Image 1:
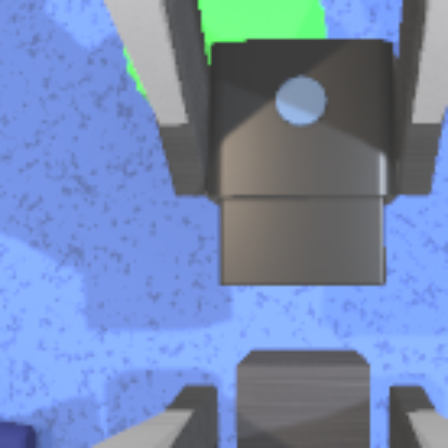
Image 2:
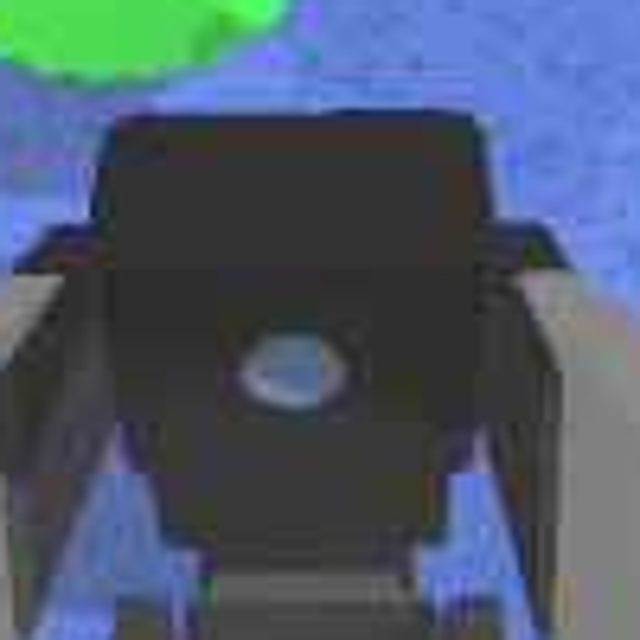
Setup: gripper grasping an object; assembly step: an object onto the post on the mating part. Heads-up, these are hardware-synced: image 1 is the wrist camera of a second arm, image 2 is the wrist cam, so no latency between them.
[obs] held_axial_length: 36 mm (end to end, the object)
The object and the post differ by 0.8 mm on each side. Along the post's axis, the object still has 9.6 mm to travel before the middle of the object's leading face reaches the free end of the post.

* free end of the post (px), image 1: (303, 349)
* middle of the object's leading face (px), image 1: (302, 285)
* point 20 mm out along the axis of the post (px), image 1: (303, 216)
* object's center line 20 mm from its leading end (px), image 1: (302, 153)
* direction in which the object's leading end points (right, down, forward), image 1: [0.00, 1.00, 0.04]
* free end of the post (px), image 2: (306, 553)
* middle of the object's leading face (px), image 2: (303, 491)
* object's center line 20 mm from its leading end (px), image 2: (297, 337)
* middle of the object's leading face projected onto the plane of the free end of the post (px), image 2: (305, 553)
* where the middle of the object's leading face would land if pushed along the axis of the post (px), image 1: (303, 349)
